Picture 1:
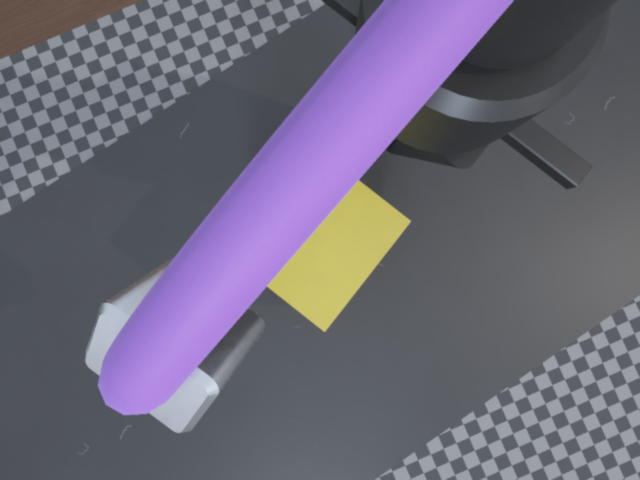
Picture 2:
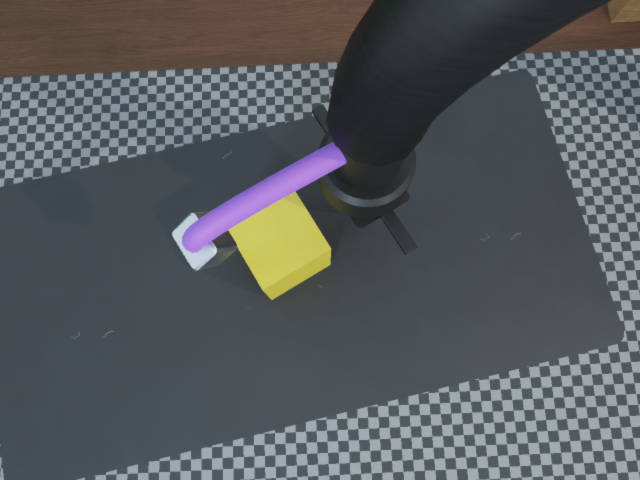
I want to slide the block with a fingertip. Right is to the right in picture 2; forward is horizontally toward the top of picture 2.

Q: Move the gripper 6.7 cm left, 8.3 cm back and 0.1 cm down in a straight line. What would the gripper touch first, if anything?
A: The block
